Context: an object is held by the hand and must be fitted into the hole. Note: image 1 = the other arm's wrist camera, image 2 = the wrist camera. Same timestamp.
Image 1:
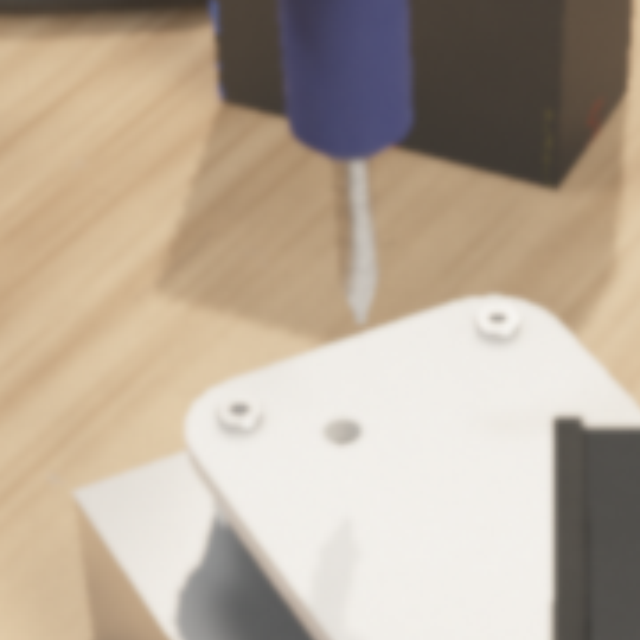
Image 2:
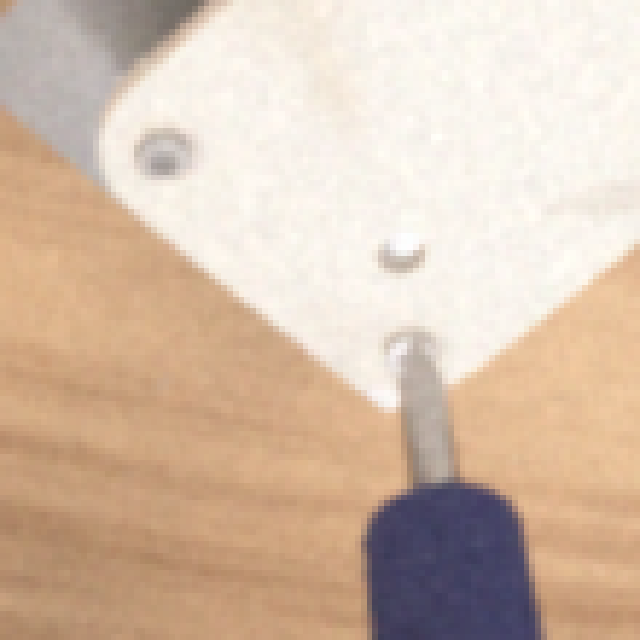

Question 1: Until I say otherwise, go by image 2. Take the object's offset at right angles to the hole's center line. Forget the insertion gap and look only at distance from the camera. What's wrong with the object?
Too close to the camera.
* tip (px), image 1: (360, 322)
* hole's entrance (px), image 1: (342, 431)
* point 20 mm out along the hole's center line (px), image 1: (335, 253)
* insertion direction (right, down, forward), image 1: [0.00, 0.72, 0.70]
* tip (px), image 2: (414, 335)
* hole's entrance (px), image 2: (401, 255)
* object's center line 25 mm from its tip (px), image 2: (449, 585)
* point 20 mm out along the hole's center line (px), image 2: (424, 420)
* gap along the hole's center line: 12.9 mm
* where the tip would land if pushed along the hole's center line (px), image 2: (399, 234)
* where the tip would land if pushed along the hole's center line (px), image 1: (364, 434)
